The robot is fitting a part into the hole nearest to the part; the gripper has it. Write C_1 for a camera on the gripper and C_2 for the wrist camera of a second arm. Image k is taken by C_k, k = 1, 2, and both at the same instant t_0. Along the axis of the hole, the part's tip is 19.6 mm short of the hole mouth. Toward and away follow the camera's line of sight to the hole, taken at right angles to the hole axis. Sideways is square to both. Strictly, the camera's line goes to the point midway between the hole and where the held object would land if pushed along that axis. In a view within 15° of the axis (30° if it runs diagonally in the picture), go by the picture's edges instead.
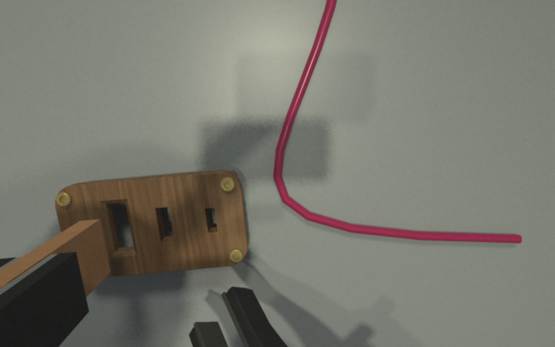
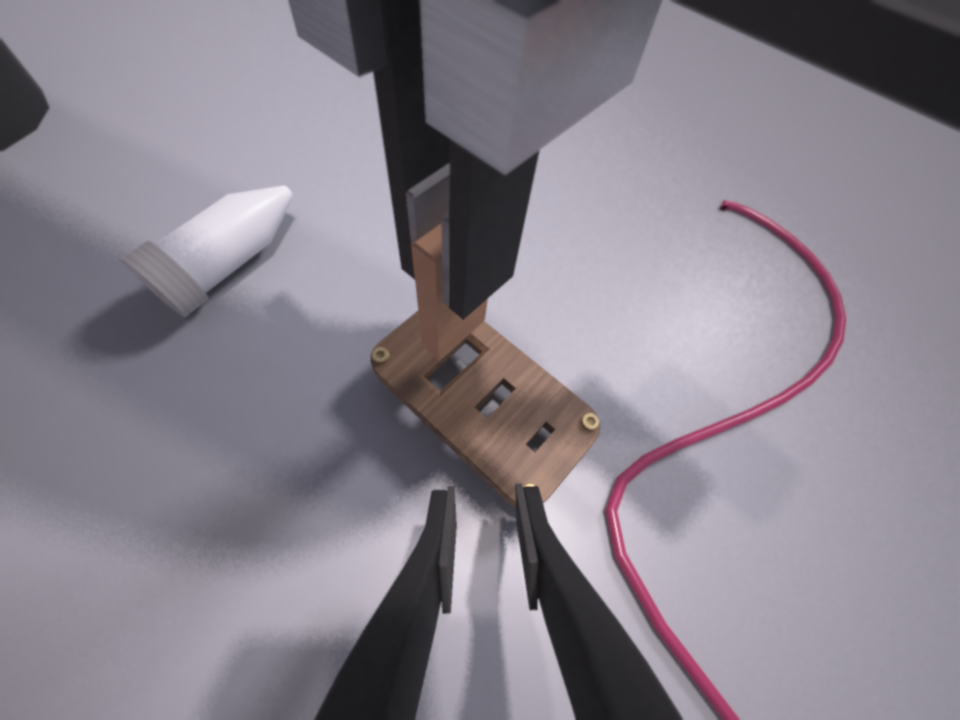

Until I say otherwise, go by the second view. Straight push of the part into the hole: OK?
Yes. It's lined up and straight, so push it straight in.
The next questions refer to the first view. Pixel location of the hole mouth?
x=118, y=228
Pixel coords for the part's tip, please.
x=96, y=246
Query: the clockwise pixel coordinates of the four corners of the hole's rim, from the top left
x=103, y=205, x=123, y=203, x=132, y=251, x=113, y=253
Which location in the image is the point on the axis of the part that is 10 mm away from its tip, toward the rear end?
x=82, y=257
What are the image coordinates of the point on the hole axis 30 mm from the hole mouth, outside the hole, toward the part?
x=83, y=257
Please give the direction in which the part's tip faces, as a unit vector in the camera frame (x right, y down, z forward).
[-0.02, -0.20, 0.98]
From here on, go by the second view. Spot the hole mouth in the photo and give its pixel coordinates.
x=453, y=361
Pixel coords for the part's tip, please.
x=454, y=333
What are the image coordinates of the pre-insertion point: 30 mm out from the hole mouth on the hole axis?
x=454, y=317
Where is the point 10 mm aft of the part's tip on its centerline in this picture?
x=454, y=317
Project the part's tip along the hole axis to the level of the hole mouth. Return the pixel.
x=453, y=360
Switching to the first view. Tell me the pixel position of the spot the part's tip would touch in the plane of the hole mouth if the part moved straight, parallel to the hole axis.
x=117, y=228
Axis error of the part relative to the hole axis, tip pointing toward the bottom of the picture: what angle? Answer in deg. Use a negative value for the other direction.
0
